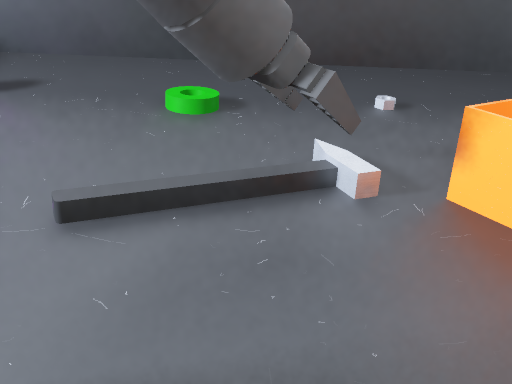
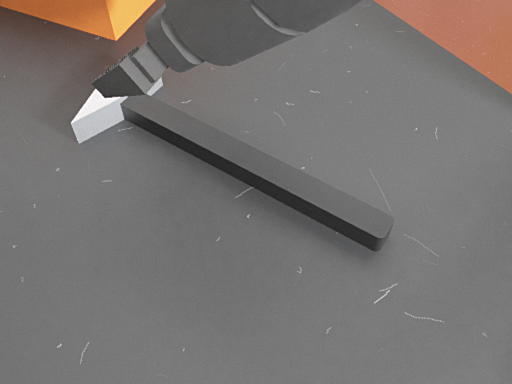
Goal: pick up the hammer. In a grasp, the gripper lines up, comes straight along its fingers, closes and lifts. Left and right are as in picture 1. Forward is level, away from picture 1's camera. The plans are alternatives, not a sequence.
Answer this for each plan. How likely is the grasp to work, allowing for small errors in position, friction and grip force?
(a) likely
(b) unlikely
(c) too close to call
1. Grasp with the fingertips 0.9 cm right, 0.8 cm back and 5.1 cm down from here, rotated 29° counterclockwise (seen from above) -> b
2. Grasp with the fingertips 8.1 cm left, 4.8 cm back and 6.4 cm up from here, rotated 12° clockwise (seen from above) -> b
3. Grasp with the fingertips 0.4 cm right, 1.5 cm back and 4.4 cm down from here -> c
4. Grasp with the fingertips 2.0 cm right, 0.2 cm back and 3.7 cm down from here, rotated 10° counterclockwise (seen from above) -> b
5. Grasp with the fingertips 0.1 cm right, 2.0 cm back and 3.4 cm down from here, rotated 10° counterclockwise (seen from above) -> b
